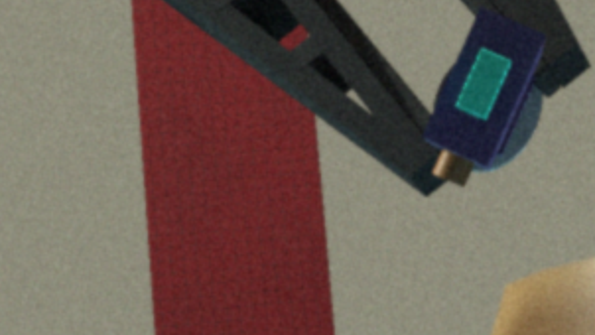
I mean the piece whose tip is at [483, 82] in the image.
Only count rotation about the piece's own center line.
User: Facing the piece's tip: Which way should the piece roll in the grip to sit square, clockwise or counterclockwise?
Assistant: clockwise
